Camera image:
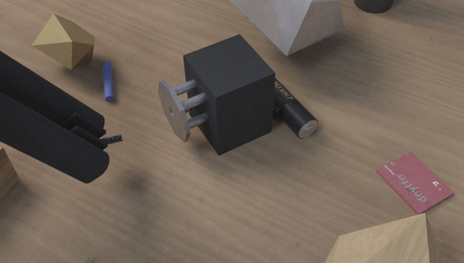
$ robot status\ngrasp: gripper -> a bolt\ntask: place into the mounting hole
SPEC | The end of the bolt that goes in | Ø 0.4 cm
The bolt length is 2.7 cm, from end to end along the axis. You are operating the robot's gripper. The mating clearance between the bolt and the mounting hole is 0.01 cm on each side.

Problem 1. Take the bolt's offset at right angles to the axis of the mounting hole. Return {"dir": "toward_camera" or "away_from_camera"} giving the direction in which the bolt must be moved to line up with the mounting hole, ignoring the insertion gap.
{"dir": "away_from_camera"}
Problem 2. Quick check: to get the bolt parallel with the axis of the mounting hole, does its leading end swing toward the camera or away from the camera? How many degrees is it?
Unclear from this view: somewhere between 10 degrees toward and 21 degrees away. I'd look again from closer, or from another side.
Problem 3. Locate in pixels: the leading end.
(122, 137)
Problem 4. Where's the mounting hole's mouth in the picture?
(171, 111)
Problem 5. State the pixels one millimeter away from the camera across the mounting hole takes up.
0.4
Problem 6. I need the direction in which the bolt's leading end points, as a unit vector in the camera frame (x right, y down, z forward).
[0.97, -0.22, 0.10]
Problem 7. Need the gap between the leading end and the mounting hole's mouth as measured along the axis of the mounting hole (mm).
29
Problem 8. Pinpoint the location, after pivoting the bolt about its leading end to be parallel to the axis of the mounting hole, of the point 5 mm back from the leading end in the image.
(112, 141)
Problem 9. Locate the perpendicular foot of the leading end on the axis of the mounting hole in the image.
(118, 133)
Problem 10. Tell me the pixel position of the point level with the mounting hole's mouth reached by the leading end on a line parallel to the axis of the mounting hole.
(177, 114)
